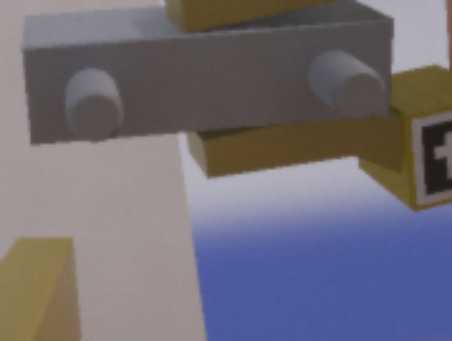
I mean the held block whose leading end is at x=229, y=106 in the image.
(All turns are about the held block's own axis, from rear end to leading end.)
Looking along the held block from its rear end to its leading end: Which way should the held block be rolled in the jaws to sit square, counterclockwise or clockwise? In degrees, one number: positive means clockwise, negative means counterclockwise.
+6.9
